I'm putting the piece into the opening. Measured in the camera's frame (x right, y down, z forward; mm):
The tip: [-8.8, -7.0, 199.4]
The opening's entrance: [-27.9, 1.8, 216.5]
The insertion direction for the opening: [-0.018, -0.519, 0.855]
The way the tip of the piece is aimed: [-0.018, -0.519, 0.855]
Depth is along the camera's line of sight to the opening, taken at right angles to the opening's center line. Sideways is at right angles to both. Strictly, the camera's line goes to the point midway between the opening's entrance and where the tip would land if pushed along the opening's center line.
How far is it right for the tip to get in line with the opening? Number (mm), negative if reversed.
-16.4
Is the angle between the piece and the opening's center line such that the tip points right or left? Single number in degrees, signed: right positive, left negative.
0.0
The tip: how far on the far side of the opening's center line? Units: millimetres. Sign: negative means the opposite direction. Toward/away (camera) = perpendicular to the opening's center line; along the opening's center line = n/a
-18.9
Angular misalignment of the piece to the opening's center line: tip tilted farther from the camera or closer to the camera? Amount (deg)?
0.0°
